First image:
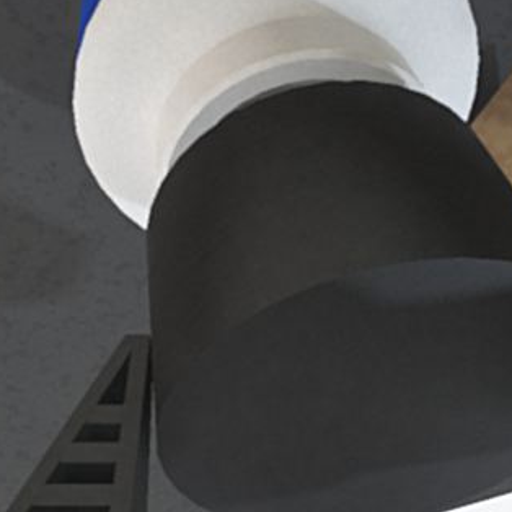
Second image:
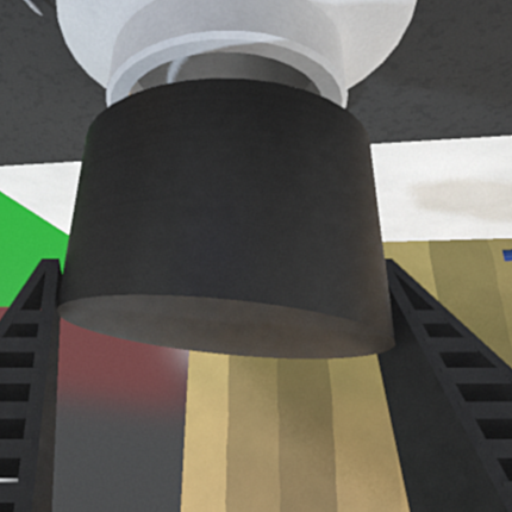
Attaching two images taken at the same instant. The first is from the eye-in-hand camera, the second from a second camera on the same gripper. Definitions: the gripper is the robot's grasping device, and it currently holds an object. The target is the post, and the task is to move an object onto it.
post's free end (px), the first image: (304, 184)
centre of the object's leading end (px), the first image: (319, 232)
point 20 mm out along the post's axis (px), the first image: (340, 286)
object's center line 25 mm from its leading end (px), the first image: (374, 391)
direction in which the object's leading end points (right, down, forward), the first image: [-0.12, -0.64, 0.76]
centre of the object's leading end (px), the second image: (219, 158)
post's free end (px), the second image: (220, 113)
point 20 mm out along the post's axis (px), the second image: (217, 217)
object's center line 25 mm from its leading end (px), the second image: (214, 307)
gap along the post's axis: 9.5 mm
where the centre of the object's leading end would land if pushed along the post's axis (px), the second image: (220, 111)
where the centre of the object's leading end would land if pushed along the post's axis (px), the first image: (304, 188)
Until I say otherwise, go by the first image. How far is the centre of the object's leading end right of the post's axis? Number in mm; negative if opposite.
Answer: -0.2
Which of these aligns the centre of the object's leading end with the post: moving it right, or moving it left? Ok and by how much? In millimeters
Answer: right, 0.2 mm
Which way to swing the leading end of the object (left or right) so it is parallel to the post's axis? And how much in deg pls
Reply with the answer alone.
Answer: 0°
